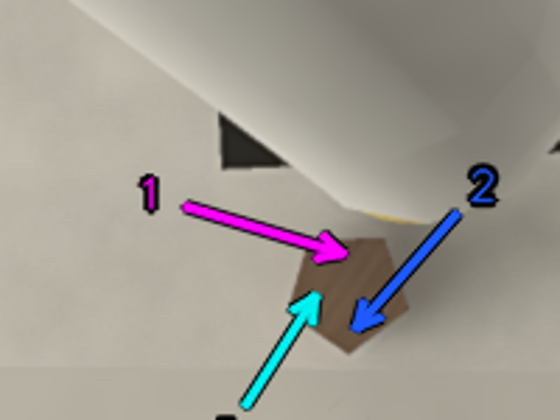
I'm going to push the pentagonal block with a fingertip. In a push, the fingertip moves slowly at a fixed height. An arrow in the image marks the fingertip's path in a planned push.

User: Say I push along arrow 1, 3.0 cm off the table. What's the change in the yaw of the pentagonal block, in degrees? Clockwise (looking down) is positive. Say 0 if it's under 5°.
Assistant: 37
